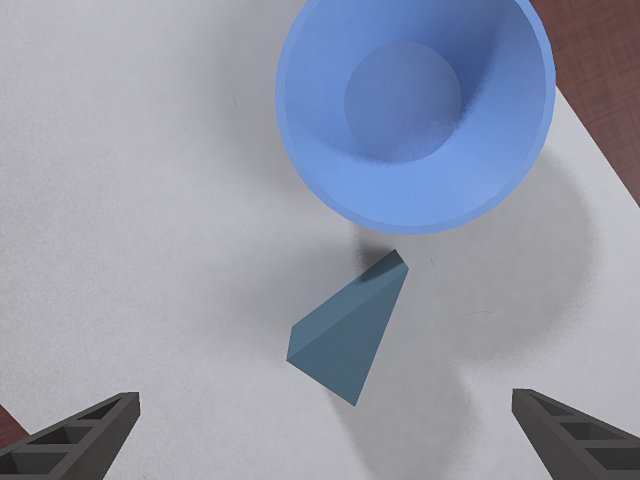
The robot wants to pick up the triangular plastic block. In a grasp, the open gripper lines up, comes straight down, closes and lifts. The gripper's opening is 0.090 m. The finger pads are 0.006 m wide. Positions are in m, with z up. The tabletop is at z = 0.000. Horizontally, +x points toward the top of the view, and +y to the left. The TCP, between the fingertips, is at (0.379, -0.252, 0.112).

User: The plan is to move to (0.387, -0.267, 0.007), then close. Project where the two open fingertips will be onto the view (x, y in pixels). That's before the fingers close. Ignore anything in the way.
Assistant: (255, 269) and (462, 267)

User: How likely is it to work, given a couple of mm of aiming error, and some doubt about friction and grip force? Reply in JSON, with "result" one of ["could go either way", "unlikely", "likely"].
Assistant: {"result": "likely"}

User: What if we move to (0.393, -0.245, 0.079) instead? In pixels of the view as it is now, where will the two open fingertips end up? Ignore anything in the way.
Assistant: (151, 309) and (453, 306)

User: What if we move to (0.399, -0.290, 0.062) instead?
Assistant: (302, 275) and (576, 272)

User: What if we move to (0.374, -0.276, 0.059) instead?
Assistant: (262, 342) and (524, 340)

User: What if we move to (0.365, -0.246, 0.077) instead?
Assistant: (161, 391) and (449, 388)

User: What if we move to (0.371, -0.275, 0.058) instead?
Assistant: (262, 351) and (522, 348)
